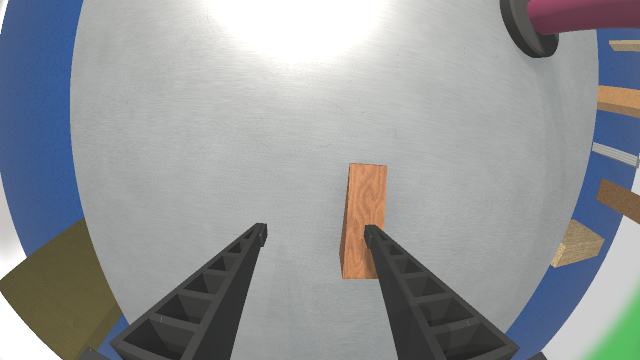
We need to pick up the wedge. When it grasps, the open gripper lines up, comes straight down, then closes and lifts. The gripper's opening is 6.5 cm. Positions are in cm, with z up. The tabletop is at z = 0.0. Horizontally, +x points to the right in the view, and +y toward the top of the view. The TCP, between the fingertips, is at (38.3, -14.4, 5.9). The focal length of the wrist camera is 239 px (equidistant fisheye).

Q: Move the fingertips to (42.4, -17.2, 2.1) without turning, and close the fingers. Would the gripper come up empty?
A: No.
